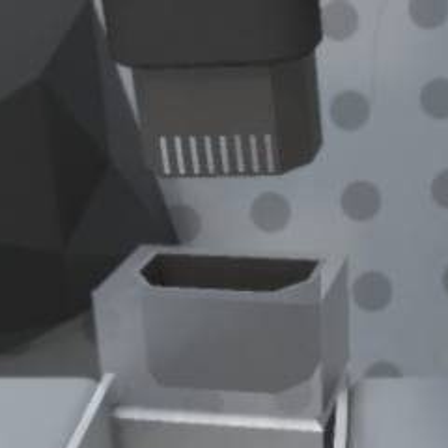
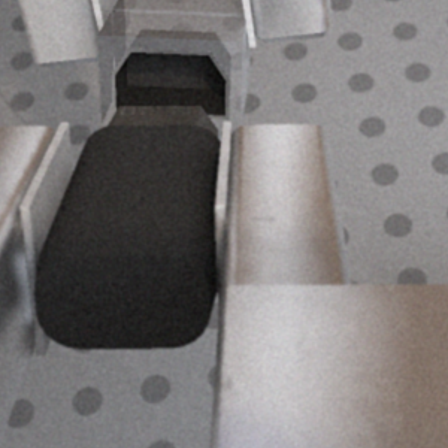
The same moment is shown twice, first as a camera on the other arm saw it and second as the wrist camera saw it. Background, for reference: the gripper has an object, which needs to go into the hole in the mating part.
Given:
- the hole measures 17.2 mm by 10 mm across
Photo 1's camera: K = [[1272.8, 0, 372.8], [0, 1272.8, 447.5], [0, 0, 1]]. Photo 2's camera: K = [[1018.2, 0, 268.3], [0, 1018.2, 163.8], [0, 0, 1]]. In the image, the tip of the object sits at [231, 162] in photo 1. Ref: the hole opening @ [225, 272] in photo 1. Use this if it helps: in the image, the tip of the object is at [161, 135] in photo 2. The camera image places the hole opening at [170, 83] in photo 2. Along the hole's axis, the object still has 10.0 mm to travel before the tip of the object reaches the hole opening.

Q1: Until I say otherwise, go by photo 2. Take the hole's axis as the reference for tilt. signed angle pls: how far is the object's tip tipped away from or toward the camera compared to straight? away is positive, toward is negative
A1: +3.6°

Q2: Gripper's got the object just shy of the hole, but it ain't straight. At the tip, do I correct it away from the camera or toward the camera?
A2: Toward

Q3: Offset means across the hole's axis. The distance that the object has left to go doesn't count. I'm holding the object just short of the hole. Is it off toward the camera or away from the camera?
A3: It's off away from the camera.

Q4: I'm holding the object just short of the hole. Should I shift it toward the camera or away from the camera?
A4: I should shift it toward the camera.

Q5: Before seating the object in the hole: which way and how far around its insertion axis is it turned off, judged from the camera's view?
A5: counterclockwise 1.9°

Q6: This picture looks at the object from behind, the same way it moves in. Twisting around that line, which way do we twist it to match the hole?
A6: Clockwise.

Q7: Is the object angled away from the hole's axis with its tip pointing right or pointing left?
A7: Left

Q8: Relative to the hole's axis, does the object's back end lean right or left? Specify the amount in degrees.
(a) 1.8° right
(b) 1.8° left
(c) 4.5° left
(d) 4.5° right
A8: a
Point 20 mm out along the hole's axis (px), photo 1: [212, 66]
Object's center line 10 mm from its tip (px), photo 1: [218, 59]
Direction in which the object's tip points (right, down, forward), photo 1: [0.06, 0.87, 0.49]
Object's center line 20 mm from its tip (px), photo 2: [148, 194]
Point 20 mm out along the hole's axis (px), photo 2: [151, 138]
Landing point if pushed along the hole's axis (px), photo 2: [170, 109]
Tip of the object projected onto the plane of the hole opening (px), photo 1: [236, 259]

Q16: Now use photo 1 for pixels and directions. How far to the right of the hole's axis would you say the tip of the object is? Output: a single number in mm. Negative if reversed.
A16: 1

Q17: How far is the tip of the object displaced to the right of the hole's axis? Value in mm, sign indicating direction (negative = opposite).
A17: 1

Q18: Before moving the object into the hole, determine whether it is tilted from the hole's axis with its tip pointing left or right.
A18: Right
